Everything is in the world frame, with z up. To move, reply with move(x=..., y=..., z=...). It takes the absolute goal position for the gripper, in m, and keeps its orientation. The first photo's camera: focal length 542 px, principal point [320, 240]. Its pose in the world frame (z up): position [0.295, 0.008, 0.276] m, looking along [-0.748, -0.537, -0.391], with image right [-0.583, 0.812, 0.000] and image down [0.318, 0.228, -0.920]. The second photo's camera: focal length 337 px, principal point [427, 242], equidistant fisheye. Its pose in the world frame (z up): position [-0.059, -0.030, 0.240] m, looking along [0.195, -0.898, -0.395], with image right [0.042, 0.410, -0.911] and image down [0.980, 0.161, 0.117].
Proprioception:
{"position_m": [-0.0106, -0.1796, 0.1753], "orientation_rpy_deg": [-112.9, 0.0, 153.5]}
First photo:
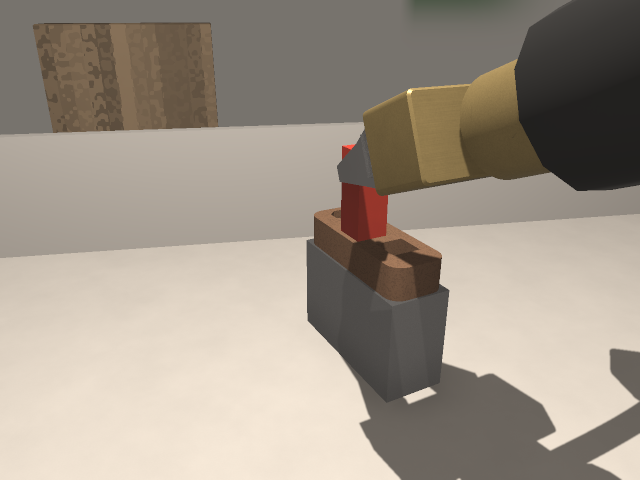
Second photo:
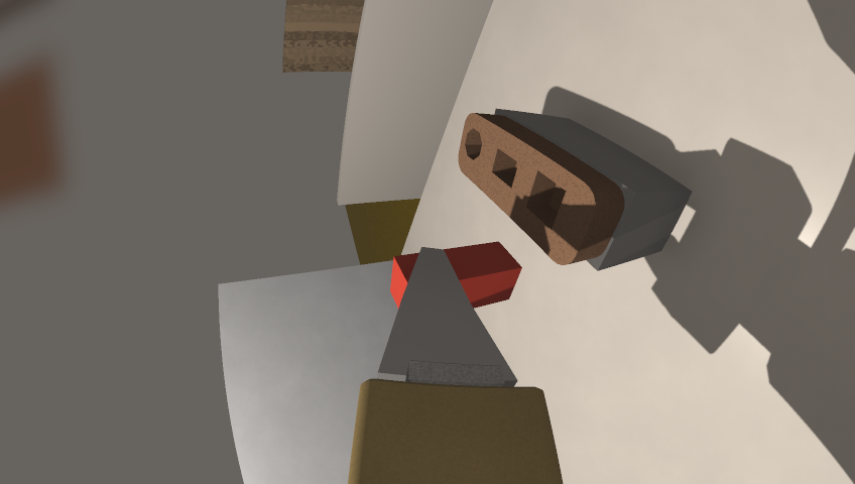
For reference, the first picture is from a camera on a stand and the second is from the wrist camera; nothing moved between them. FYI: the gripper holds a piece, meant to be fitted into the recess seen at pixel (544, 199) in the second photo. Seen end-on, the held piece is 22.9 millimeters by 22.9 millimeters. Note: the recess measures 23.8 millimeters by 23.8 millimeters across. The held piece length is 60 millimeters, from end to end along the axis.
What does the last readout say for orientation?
[-112.9, 0.0, 153.5]
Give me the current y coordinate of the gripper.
-0.1796 m
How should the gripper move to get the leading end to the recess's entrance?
move(x=-0.0486, y=-0.1715, z=0.1534)
